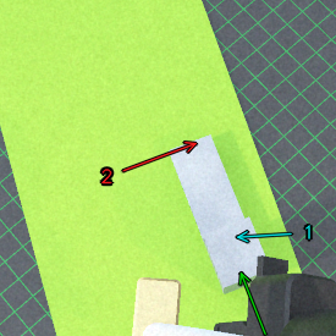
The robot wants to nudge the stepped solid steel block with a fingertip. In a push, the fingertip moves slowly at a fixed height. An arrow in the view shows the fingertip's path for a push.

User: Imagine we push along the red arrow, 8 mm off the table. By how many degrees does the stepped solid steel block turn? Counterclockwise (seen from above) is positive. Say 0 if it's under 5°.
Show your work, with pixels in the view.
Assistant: The push goes from (123, 170) to (195, 143).
In the view, it goes mostly right.
The center of mass is at (227, 236).
The push's line passes above the center of mass.
Pushing right, above the center of mass, turns it clockwise.
Answer: -21
